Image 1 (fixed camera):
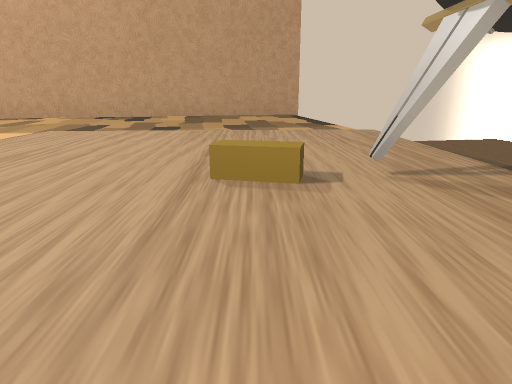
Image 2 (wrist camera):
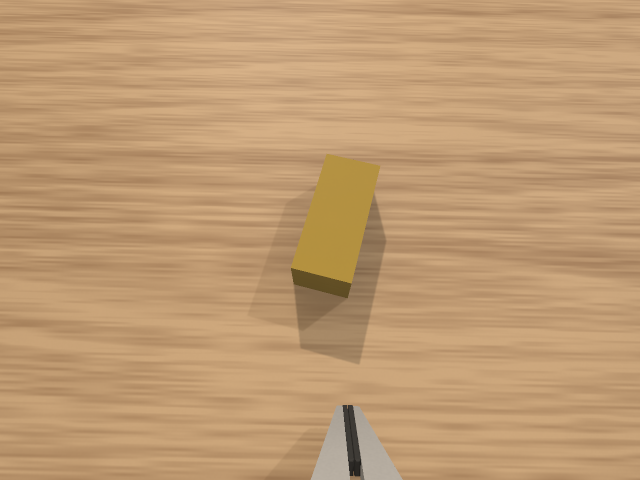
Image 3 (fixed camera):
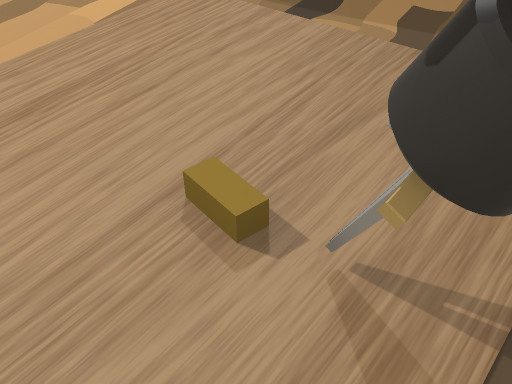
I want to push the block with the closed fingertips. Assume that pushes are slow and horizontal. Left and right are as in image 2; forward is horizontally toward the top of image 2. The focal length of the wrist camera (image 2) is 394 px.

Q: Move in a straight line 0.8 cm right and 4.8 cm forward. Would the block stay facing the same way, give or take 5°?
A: Yes.
